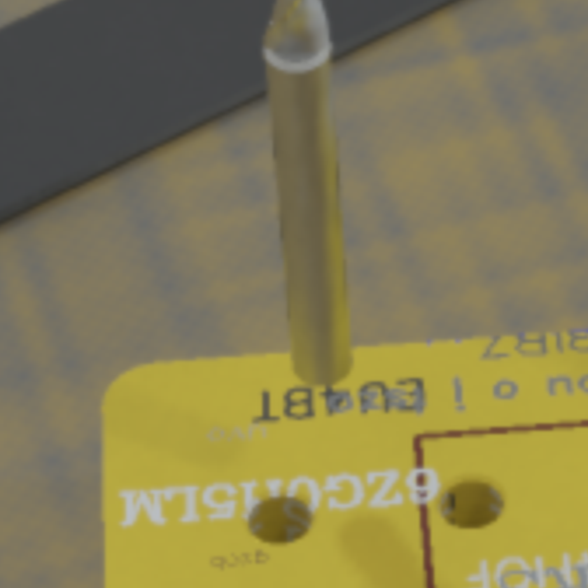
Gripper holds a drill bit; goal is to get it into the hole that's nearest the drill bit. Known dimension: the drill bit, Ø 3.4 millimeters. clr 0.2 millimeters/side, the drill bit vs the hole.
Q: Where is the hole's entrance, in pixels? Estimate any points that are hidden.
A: [279, 516]
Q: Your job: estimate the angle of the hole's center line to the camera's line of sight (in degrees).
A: 42°
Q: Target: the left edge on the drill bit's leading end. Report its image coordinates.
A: [292, 370]
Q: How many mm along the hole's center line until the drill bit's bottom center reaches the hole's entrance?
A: 10.4 mm
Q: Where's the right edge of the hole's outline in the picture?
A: [312, 513]
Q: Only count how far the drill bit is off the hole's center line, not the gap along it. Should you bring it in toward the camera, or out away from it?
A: In toward the camera
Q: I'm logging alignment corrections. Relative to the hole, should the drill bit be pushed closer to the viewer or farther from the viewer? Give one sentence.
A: It should be pushed closer to the viewer.
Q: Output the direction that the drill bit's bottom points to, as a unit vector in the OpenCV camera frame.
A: [-0.01, 0.71, 0.71]
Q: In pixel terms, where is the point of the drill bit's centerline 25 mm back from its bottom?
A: [297, 45]
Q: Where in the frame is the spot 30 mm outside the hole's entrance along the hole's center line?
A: [246, 130]
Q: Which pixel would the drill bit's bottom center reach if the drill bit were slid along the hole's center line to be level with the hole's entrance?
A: [332, 494]
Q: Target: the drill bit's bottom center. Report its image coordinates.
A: [322, 367]
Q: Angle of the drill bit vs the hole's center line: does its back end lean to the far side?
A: no
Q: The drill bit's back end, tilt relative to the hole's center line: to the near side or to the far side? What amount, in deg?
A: near side, 2°
